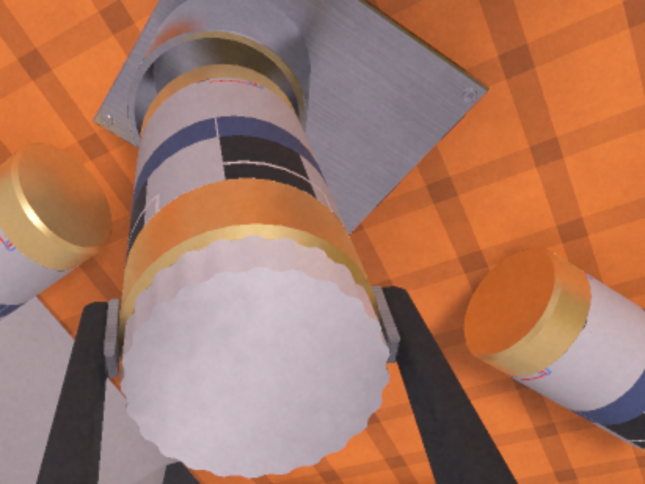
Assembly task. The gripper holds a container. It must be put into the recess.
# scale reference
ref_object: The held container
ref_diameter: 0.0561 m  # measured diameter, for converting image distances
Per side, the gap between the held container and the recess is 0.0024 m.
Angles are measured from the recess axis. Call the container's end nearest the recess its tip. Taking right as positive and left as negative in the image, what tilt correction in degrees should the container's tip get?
8°
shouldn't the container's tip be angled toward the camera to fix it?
yes
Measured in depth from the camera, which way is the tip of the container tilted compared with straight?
Away from the camera
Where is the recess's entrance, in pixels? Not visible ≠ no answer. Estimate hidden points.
(215, 119)
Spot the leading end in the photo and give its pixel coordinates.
(219, 142)
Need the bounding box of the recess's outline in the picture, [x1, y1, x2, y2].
[134, 37, 299, 190]
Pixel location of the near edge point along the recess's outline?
(236, 41)
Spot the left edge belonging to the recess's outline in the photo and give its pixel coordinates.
(135, 97)
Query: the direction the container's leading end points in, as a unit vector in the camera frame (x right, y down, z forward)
[-0.03, -0.53, 0.85]
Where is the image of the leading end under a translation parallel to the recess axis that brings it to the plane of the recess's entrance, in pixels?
(224, 125)
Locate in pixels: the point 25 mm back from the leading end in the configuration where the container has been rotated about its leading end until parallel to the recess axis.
(210, 179)
